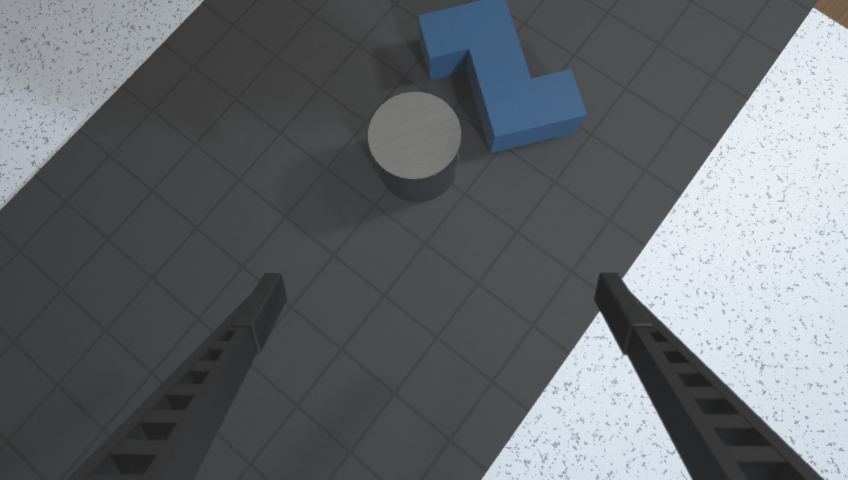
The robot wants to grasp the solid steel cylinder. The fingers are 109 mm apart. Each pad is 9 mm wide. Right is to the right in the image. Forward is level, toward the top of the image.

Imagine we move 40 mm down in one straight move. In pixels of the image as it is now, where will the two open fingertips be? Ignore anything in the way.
[316, 294] and [563, 294]

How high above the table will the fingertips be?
26 mm

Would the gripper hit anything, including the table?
No.

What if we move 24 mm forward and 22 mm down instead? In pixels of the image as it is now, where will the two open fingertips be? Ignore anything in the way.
[307, 234] and [572, 233]

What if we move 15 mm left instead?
[244, 287] and [553, 286]
